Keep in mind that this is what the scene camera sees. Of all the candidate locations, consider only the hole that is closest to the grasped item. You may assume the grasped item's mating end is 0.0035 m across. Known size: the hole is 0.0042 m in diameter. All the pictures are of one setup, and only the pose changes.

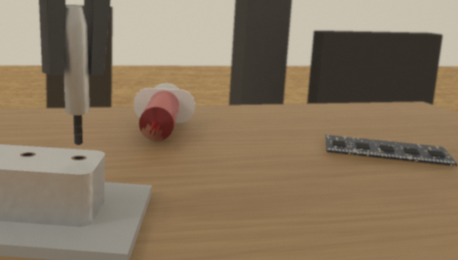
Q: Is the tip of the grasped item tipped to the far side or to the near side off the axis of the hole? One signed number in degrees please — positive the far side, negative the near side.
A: +6
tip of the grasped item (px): [78, 144]
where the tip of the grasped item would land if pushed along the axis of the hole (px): [78, 158]
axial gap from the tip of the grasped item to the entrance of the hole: 5.9 mm

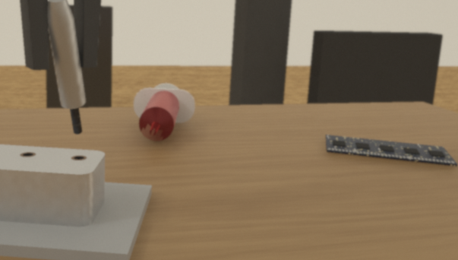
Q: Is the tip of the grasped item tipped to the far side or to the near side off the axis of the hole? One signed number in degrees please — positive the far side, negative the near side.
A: +18
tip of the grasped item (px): [78, 132]
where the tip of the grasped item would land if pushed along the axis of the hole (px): [78, 161]
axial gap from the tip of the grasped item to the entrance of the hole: 11.9 mm

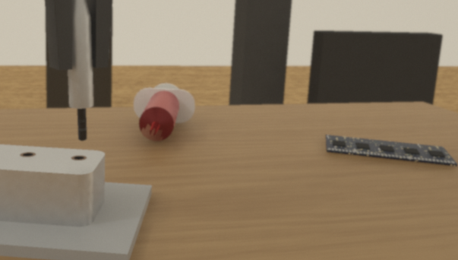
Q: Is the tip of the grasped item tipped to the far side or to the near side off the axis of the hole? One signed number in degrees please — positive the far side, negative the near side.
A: +1
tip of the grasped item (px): [82, 139]
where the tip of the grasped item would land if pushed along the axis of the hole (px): [82, 160]
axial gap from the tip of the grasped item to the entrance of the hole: 8.6 mm
